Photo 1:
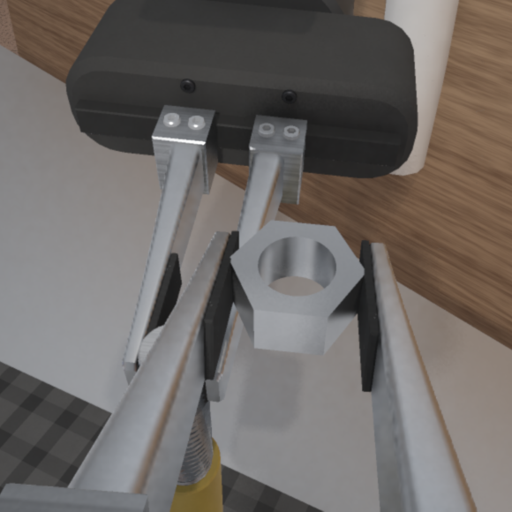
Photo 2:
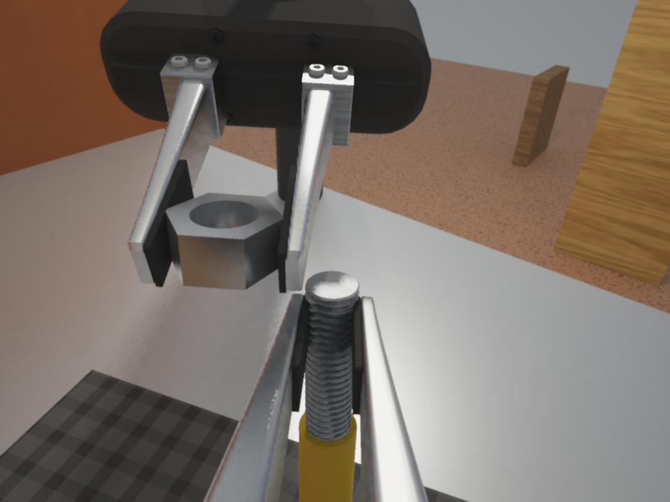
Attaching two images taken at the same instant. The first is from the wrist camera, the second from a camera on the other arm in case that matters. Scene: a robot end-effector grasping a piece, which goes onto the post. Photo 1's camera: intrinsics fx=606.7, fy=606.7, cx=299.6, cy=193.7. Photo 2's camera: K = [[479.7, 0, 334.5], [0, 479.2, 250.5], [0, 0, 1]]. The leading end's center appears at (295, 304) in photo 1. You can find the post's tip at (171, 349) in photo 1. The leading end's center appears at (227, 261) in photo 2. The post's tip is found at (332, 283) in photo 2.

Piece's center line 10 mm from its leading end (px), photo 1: (296, 276)
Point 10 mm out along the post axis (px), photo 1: (168, 323)
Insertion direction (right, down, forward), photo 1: [-0.07, 0.74, 0.67]
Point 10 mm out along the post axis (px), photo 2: (333, 253)
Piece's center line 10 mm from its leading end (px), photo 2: (225, 226)
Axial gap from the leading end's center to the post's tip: 10.8 mm
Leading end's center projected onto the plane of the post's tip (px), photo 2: (230, 296)
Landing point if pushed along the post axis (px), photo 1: (292, 332)

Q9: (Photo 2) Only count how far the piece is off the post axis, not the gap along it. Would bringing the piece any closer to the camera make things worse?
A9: Yes

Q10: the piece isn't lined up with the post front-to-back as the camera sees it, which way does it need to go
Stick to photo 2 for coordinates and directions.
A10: back, away from the camera

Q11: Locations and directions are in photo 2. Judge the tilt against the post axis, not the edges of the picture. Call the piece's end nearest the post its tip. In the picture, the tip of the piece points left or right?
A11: left

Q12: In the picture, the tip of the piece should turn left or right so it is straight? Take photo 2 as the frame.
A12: right
